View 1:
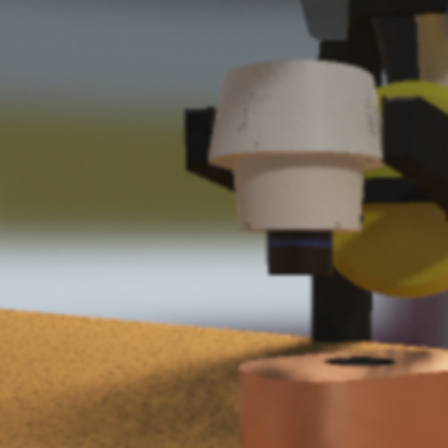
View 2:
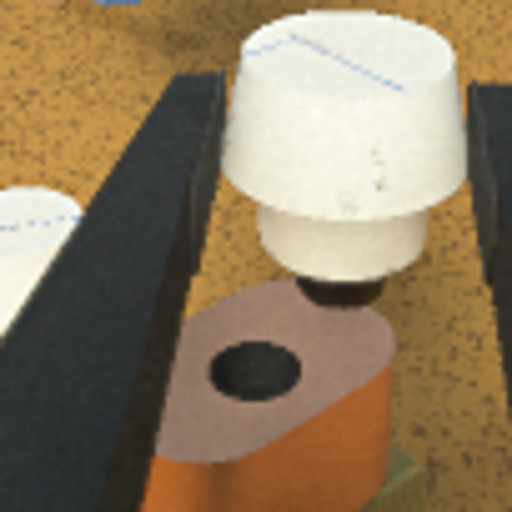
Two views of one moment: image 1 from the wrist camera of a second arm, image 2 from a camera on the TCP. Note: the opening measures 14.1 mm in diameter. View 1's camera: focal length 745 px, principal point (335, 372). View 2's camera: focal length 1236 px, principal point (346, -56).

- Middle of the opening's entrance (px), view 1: (359, 361)
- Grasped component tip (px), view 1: (299, 275)
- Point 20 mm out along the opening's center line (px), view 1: (359, 257)
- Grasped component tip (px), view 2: (341, 283)
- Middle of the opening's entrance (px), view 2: (255, 370)
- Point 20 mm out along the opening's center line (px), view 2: (255, 254)
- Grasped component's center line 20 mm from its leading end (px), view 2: (344, 161)
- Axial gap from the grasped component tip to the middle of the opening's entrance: 16.5 mm
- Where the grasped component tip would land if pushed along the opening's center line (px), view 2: (338, 379)
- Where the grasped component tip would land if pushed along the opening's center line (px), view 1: (300, 358)
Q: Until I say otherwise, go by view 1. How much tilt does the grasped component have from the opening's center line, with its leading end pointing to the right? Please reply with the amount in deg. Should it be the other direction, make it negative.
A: -0.2
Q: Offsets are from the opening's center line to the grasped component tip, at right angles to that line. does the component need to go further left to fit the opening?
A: no
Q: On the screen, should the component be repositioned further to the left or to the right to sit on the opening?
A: It should be repositioned further to the right.
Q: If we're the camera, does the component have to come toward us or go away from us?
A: toward us
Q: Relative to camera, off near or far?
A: Far
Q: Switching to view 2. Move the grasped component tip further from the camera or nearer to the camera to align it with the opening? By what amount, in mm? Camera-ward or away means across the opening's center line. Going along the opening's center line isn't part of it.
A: 1.9 mm further
